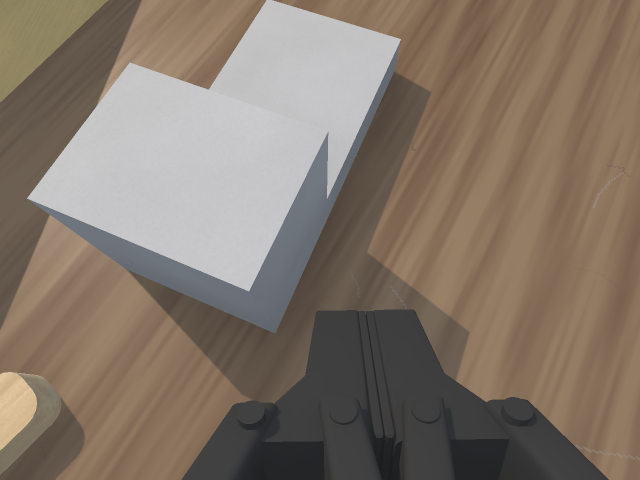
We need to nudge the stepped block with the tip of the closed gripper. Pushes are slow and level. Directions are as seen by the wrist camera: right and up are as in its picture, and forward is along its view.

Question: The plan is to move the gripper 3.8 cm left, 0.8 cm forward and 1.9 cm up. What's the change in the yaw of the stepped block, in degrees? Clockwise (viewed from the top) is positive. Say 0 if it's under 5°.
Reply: 20
